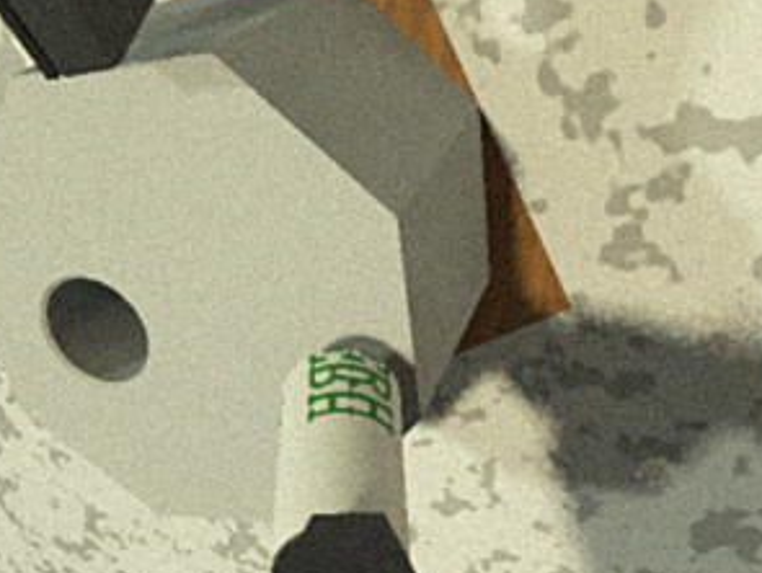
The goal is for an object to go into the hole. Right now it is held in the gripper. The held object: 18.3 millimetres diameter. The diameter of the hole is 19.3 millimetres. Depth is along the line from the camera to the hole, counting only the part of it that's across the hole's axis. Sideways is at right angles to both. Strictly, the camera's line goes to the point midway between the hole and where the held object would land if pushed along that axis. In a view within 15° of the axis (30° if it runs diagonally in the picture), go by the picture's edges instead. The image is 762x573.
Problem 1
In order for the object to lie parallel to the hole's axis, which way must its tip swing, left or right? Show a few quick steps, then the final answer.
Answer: Tip at (340, 397)
20 mm back along its center line: (340, 484)
If it were straight, that would be at (296, 468)
The difference has a component of 43.1 px right
At about 7.02 px/mm, that's 43.1 / 7.02 = 6.1 mm
Its rear end leans asin(6.1 / 20) = 18° that way, so its tip points left
Answer: right
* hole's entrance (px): (95, 334)
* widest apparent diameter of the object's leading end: 117 px
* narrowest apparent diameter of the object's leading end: 95 px
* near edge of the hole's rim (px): (120, 297)
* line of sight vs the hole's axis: 42°
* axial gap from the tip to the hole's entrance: 6.5 mm
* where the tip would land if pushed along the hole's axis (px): (353, 376)
